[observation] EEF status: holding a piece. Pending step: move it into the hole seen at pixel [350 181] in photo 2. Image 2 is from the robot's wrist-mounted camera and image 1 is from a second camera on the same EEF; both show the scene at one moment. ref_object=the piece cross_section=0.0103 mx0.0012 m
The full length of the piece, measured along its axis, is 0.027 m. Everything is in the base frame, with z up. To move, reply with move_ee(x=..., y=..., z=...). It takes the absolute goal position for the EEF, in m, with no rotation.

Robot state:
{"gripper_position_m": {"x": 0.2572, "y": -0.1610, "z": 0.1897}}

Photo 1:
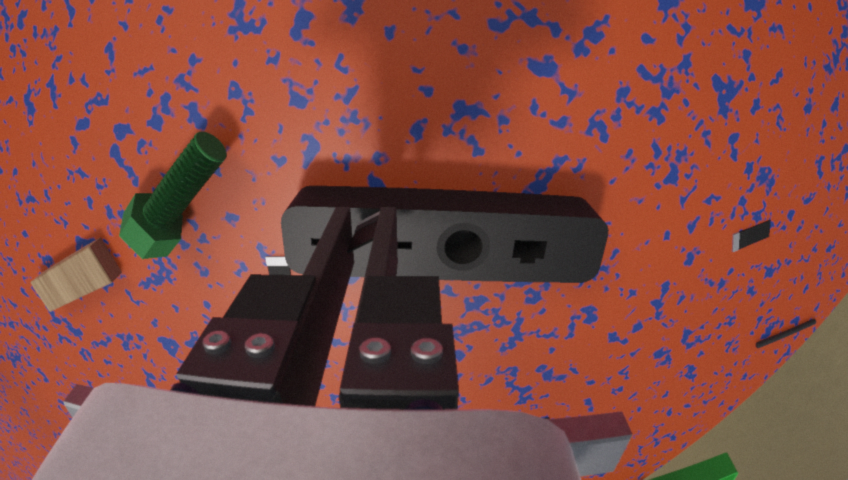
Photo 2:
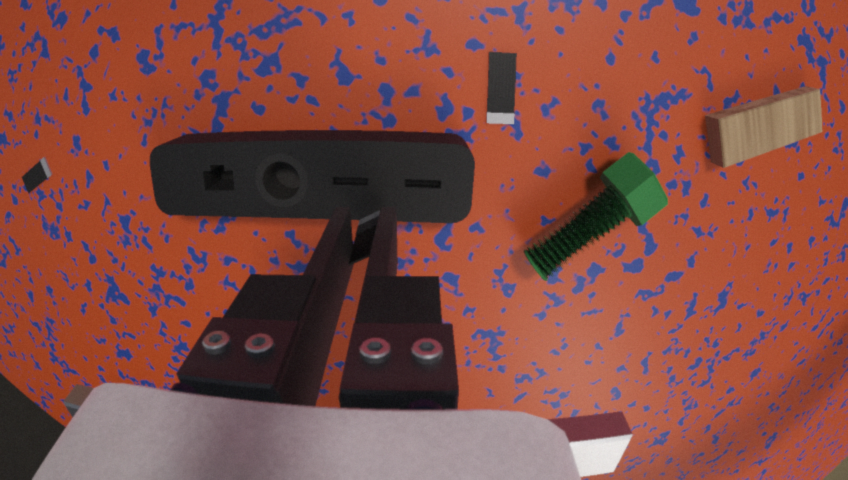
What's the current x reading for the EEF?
0.2572
